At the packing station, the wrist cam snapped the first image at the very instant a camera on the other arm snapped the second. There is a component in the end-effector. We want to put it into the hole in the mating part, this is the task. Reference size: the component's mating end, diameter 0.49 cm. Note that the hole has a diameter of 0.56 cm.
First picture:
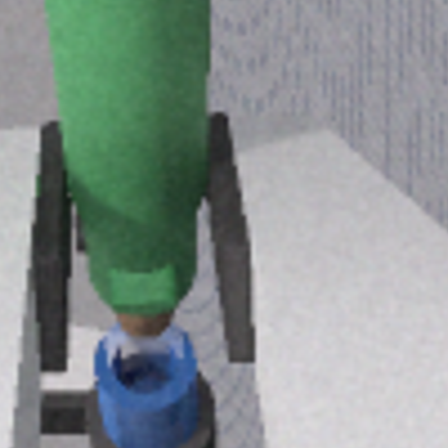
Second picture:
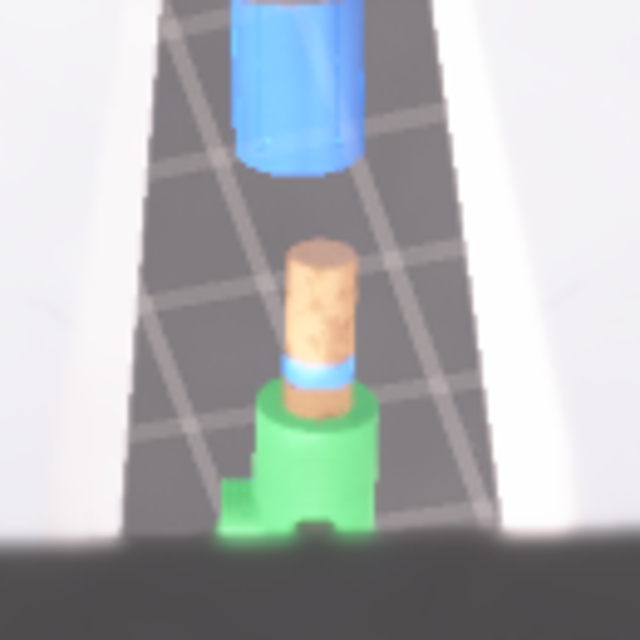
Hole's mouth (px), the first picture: [144, 362]
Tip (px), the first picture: [145, 312]
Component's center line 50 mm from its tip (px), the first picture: [130, 48]
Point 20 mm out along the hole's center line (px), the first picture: [133, 268]
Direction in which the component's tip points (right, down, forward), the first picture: [0.02, 0.41, 0.91]
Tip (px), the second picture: [322, 253]
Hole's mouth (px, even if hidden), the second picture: [300, 150]
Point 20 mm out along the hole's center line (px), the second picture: [308, 418]
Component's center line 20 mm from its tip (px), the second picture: [313, 512]
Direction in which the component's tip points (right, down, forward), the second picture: [0.03, -0.98, -0.22]
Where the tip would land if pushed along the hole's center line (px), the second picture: [319, 147]
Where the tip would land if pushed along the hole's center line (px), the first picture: [148, 347]
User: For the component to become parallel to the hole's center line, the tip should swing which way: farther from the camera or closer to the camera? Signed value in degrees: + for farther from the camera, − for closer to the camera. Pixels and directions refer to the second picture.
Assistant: 1
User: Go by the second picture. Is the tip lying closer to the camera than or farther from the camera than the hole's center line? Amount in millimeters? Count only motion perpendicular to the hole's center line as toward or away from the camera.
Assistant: 0 mm
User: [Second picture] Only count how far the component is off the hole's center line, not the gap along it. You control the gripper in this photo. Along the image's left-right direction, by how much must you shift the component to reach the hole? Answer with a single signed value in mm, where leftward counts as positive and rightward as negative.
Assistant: +1 mm
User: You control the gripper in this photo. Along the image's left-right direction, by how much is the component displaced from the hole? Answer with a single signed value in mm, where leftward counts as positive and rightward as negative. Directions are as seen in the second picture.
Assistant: -1 mm
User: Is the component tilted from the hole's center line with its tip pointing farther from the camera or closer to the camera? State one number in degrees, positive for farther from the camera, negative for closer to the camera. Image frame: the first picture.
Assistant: 3
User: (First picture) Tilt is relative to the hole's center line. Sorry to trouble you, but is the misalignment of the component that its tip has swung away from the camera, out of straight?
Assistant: Yes
